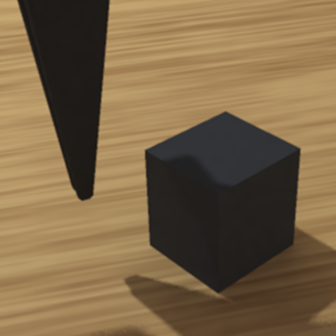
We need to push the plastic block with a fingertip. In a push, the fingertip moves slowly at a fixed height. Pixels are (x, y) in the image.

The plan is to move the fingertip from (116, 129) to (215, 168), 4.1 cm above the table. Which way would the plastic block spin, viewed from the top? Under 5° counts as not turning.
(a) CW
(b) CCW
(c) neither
c
